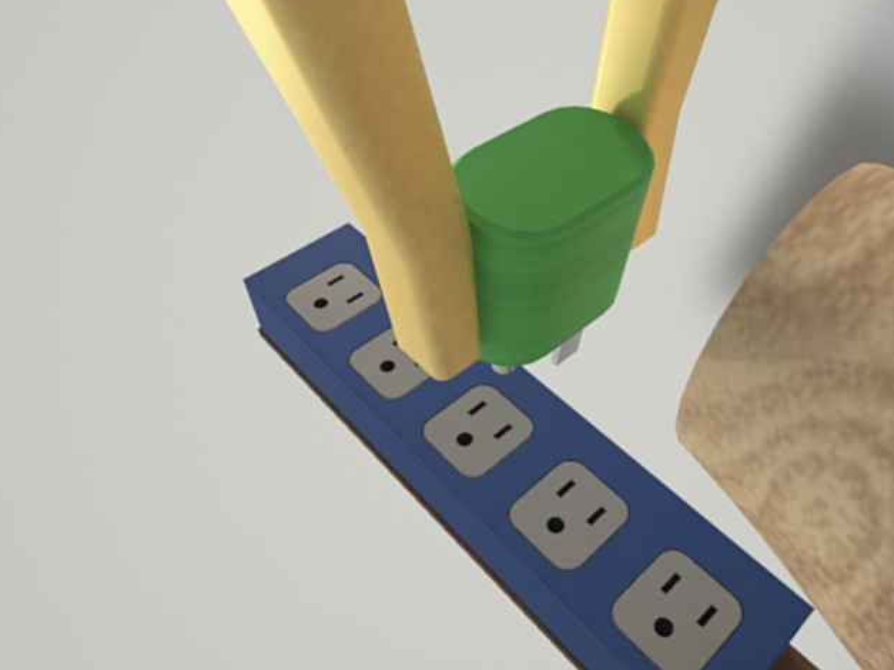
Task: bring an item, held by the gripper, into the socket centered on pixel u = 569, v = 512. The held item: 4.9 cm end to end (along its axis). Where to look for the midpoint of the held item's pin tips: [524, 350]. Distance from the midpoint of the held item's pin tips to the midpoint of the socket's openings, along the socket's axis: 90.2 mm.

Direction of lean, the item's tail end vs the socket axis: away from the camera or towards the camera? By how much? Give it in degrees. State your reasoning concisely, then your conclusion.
Tip at [524, 350]
30 mm back along its center line: [540, 250]
If it were straight, that would be at [526, 241]
The difference has a component of 7.0 px towards the camera
At about 3.9 px/mm, that's 7.0 / 3.9 = 1.8 mm
Its tail end leans asin(1.8 / 30) = 3° that way, so its tip points away from the camera
Answer: towards, 3 degrees
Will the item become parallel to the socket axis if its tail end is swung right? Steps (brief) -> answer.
Tip at [524, 350]
30 mm back along its center line: [540, 250]
If it were straight, that would be at [526, 241]
The difference has a component of 15.1 px right
At about 5.73 px/mm, that's 15.1 / 5.73 = 2.6 mm
Its tail end leans asin(2.6 / 30) = 5° that way, so its tip points left
Answer: no
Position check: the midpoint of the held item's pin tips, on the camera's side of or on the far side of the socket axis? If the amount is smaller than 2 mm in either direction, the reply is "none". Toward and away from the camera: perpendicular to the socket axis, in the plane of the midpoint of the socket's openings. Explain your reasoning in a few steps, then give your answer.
Tip at [524, 350], socket at [569, 512]
Gap along the axis ≈ 90.2 mm
Pushed straight in, it lands at [521, 548]
Its miss has a component of 39.1 px towards the camera
Scale that way ≈ 3.14 px/mm
Offset = 39.1 / 3.14 = 12.5 mm
Answer: camera's side
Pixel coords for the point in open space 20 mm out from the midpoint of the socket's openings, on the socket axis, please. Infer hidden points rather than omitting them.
[573, 478]
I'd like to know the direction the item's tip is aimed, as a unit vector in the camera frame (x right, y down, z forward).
[-0.10, 0.63, 0.77]
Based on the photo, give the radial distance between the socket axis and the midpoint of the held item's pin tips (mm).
18.3 mm
